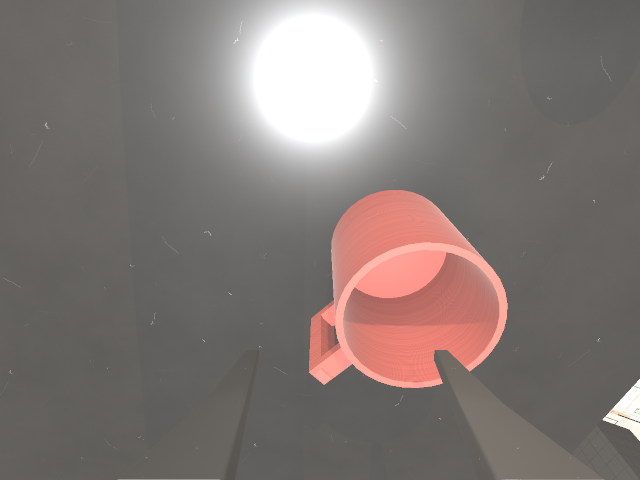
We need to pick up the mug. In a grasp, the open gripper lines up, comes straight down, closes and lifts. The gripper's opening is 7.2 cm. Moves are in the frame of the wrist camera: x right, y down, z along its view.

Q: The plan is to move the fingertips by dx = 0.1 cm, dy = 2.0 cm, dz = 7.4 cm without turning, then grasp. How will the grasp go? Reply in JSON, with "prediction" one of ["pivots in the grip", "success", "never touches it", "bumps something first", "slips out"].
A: {"prediction": "slips out"}

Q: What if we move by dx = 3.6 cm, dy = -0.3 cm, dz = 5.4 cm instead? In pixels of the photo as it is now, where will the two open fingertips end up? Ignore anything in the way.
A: [340, 320] and [471, 320]

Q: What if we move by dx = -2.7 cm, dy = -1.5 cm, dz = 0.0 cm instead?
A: [193, 318] and [368, 318]

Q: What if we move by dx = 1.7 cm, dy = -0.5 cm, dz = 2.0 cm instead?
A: [303, 332] and [459, 331]

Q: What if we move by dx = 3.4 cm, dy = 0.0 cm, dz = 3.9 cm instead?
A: [336, 332] and [477, 332]

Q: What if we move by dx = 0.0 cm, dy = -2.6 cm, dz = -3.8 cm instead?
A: [240, 307] and [469, 307]

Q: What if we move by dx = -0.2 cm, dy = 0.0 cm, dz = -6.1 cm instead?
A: [216, 423] and [497, 423]

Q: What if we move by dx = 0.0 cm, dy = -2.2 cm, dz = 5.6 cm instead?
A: [274, 284] and [404, 284]

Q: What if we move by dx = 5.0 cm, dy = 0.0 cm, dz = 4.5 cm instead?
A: [368, 329] and [505, 329]
